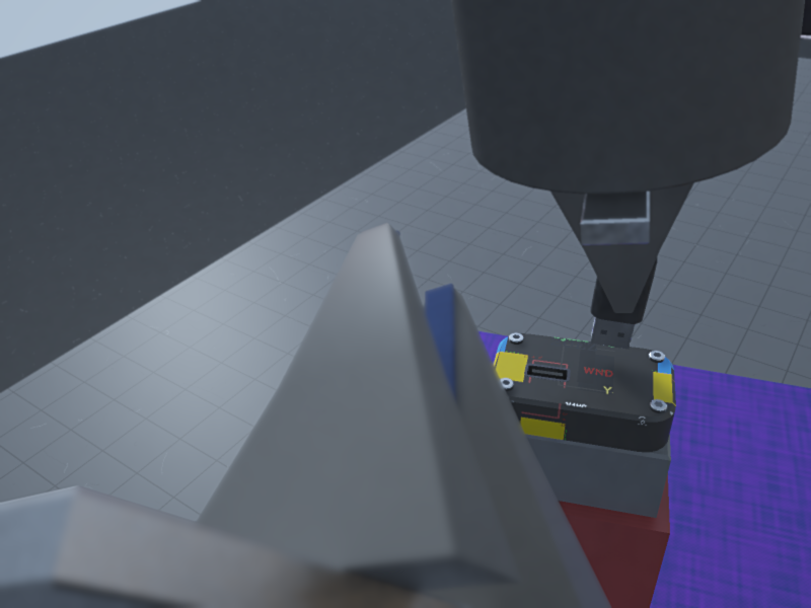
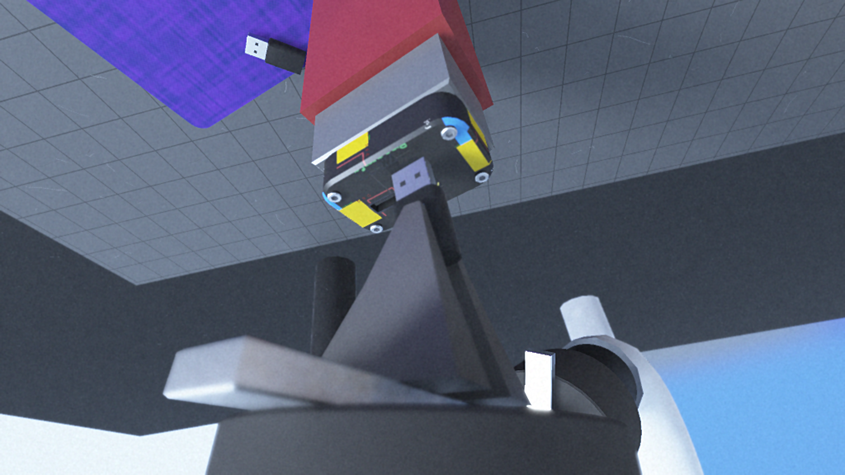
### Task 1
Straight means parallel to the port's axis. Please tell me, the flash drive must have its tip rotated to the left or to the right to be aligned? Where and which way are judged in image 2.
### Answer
To the right.
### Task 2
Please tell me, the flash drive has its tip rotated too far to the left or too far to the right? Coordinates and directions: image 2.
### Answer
Too far to the left.
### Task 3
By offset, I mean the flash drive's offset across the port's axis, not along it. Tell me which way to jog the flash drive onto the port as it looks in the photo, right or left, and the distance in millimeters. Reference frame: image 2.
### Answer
Left, 9 millimeters
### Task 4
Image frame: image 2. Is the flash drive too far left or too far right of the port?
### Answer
right
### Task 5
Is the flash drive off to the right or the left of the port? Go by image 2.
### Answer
It's off to the right.
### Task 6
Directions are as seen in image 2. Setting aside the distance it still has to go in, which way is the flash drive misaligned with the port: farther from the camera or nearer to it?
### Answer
Nearer
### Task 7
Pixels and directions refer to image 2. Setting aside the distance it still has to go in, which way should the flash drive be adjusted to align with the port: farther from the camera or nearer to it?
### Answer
Farther
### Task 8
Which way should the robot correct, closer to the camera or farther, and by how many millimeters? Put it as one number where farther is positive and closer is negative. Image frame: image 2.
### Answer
+20 mm
